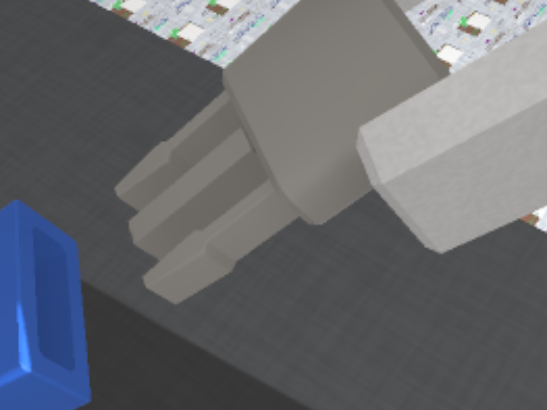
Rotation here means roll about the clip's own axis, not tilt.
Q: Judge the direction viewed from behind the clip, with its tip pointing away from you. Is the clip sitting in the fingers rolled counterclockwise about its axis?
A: no

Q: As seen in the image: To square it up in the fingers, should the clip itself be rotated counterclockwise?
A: yes
